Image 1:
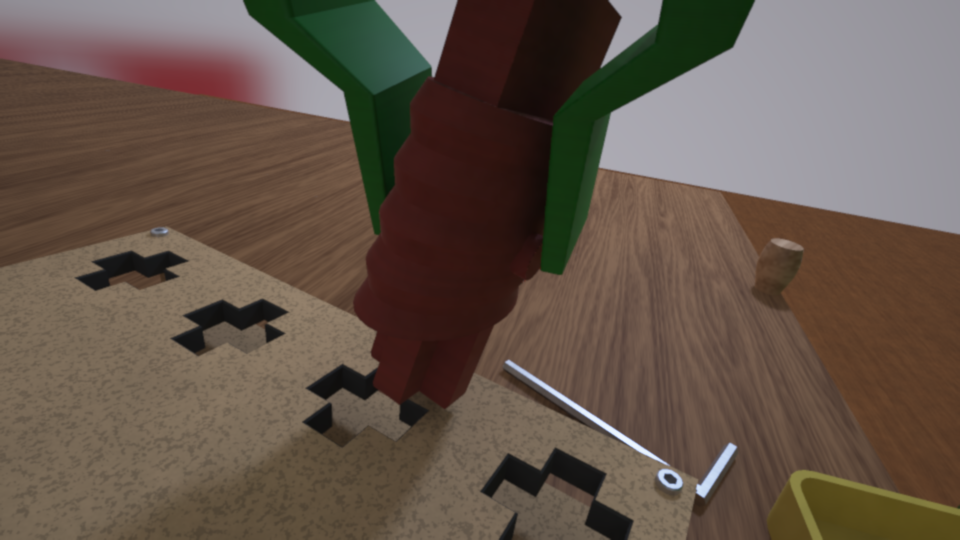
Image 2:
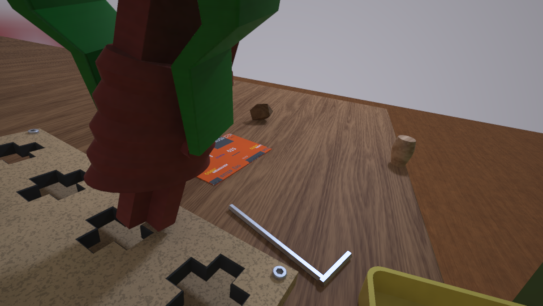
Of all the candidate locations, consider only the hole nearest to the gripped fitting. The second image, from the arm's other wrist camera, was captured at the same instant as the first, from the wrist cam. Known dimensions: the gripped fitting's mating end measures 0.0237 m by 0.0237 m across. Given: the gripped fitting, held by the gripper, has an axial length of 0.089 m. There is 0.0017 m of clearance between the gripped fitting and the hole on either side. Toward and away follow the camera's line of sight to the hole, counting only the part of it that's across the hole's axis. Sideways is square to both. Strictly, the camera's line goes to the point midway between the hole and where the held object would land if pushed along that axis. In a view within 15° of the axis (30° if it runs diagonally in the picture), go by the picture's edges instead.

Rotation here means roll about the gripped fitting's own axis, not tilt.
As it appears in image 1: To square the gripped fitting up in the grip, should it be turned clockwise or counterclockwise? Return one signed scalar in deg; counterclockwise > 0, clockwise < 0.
+8
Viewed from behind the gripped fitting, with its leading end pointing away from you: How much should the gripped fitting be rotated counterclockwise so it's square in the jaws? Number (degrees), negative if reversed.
+8
